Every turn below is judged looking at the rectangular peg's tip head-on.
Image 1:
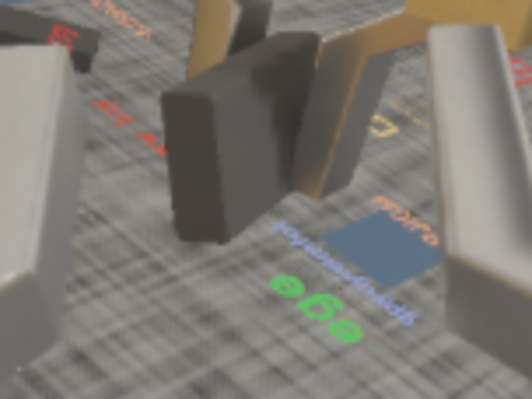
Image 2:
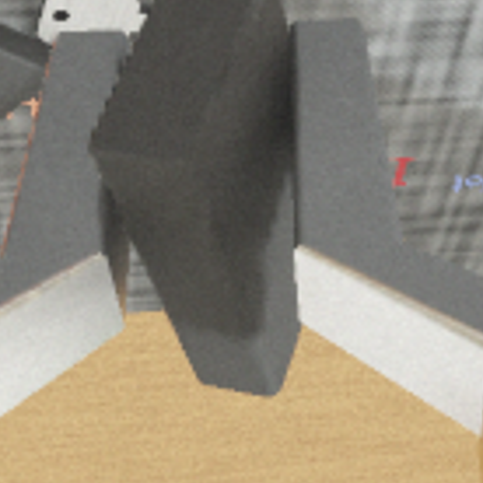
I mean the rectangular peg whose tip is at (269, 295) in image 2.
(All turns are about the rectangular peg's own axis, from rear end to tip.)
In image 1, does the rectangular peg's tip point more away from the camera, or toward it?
toward

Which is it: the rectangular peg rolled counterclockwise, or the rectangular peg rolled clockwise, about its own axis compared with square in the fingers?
counterclockwise
